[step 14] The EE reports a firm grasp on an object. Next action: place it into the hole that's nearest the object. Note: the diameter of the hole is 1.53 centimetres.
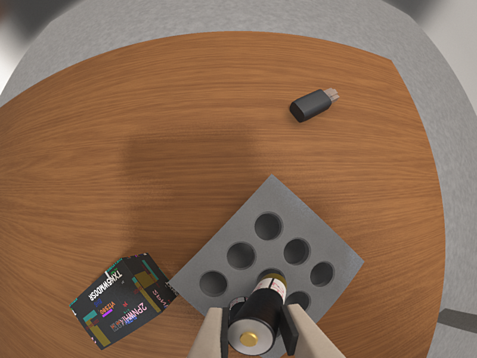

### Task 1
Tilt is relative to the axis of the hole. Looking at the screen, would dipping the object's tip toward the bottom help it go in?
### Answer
Yes

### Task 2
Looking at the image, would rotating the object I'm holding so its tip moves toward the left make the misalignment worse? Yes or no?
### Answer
No

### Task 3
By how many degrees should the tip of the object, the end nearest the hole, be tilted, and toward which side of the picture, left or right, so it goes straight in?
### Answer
18° to the left
